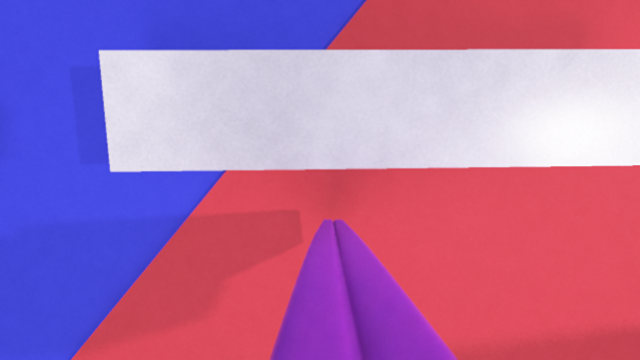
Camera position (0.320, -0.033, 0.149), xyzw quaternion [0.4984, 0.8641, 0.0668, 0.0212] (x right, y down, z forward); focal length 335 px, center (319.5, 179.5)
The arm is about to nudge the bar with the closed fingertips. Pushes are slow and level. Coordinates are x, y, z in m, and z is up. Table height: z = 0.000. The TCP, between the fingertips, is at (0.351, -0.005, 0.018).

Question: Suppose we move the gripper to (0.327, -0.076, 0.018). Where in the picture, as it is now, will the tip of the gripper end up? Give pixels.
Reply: (203, 94)

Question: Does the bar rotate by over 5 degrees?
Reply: Yes.
